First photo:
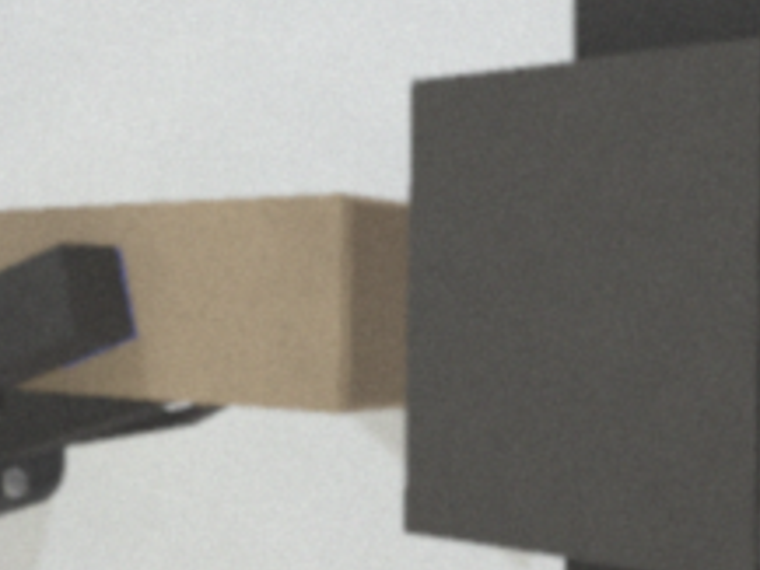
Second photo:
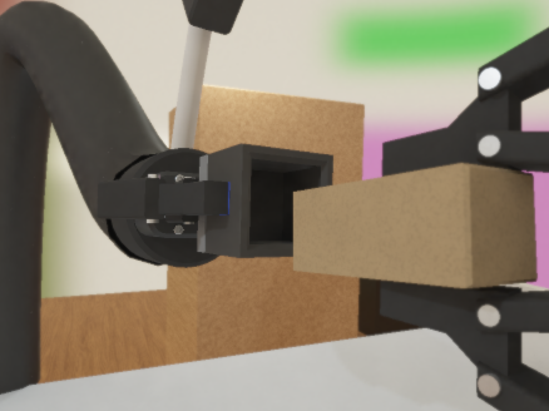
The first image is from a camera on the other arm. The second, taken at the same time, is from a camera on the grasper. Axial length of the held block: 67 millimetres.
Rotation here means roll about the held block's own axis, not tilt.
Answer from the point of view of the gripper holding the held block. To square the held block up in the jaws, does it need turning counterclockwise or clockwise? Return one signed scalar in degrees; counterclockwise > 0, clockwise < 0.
0
